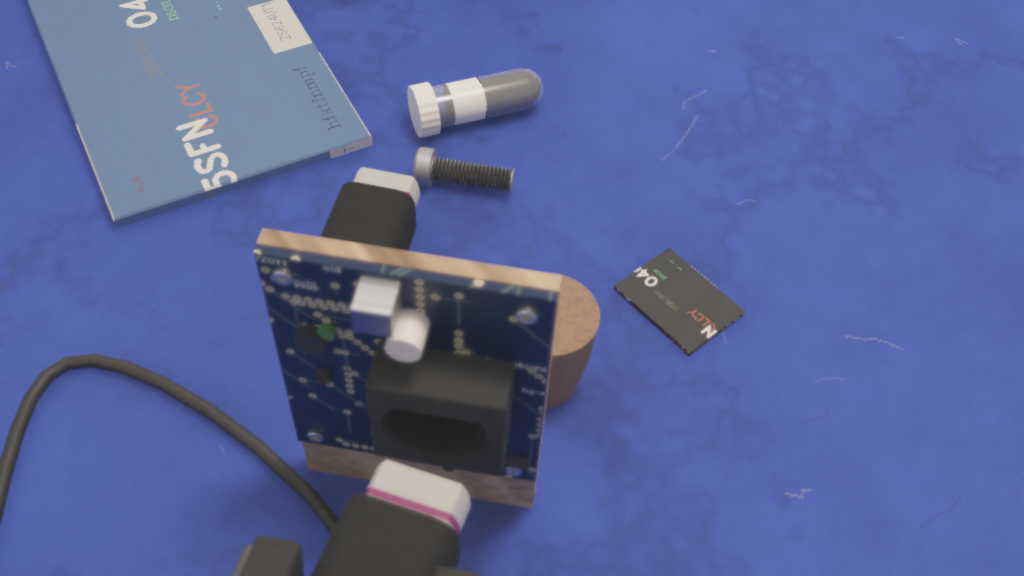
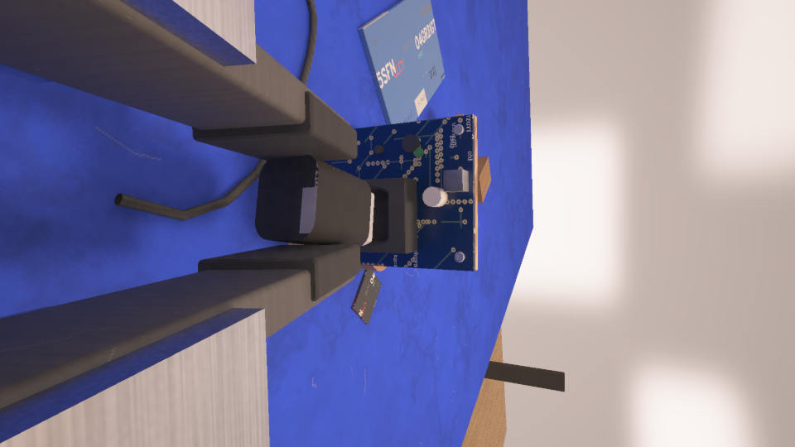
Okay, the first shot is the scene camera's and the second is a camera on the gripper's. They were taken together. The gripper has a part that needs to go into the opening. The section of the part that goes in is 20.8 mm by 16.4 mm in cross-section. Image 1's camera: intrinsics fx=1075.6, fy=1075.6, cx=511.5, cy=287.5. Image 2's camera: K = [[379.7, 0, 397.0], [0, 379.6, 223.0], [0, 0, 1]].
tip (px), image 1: (424,484)
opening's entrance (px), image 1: (435,434)
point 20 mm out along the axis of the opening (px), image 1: (415,518)
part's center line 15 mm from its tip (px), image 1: (396,549)
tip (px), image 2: (359,218)
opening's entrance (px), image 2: (371,216)
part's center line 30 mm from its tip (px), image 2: (307,203)
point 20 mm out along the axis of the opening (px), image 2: (344,216)
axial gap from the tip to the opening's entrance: 13.4 mm
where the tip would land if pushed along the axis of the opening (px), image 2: (376,217)
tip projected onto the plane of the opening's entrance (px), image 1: (438,429)

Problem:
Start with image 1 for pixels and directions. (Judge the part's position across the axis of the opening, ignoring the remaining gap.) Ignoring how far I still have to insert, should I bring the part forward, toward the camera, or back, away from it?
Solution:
I should bring it back.

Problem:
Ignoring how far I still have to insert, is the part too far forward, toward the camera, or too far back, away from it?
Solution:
It's too far forward.

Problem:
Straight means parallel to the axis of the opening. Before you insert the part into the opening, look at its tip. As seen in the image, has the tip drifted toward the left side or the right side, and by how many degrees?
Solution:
The right side, 9 degrees

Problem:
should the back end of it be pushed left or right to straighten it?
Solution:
right

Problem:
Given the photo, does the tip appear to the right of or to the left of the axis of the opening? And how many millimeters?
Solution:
right, 0.3 mm

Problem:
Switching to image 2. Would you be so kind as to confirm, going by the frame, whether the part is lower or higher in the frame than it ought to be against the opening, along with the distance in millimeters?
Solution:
Lower, 0.7 mm
